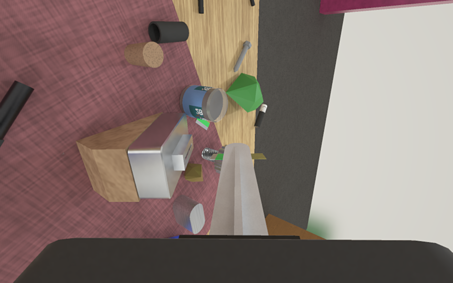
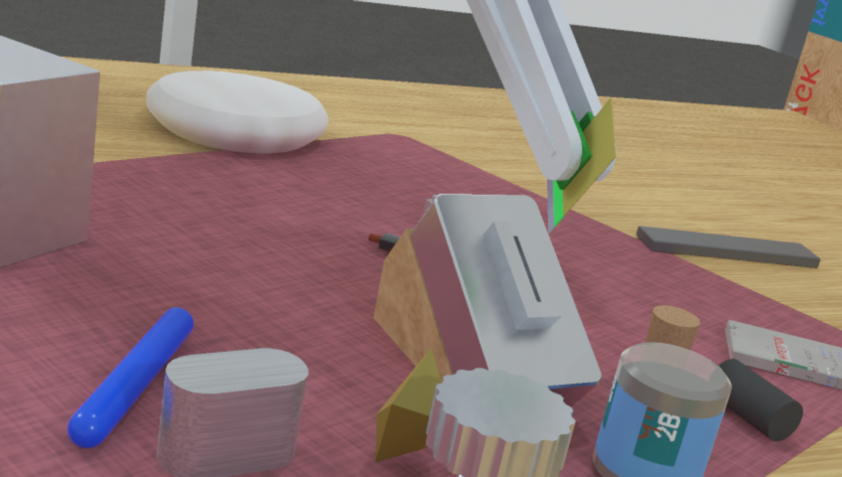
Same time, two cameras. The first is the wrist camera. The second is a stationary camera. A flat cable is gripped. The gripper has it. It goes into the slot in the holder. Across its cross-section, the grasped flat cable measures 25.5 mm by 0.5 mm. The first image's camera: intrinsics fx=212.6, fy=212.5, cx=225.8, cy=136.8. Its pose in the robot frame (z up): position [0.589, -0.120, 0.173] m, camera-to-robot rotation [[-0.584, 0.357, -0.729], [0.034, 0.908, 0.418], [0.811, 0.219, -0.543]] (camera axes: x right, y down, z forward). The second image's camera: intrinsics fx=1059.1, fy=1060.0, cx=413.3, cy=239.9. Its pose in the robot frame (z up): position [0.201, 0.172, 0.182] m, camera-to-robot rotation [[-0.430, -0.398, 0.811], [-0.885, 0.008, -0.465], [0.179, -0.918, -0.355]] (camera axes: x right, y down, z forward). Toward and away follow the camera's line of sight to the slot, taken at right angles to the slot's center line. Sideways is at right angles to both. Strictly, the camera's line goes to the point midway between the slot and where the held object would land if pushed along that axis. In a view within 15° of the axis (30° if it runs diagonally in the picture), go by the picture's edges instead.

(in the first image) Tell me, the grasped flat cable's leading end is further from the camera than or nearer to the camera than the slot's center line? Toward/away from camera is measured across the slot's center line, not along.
Nearer
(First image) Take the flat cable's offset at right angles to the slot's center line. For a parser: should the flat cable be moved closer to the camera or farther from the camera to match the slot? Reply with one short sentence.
It should be moved farther from the camera.
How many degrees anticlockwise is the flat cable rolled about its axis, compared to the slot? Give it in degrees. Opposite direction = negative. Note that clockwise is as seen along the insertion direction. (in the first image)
-20.1
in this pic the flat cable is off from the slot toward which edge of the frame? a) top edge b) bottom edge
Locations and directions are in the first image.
b
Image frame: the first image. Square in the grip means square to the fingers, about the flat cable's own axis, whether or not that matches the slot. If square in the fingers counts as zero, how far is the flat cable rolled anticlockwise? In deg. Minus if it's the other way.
-20.1
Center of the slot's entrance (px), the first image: (188, 150)
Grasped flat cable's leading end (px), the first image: (211, 156)
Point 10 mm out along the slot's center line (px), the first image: (200, 150)
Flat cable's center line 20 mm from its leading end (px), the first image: (236, 156)
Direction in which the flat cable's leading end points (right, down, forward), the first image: [-1.00, 0.02, 0.05]
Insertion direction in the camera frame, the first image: [-1.00, 0.02, 0.05]
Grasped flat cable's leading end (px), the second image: (548, 203)
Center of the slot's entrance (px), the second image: (527, 267)
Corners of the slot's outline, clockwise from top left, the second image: (513, 235), (517, 235), (541, 301), (537, 301)
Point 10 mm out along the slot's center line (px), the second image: (541, 252)
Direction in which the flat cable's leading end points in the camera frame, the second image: [-0.39, 0.55, 0.74]
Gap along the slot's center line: 21.1 mm
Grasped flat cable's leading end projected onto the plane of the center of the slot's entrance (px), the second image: (519, 237)
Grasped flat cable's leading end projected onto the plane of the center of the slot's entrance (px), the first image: (185, 156)
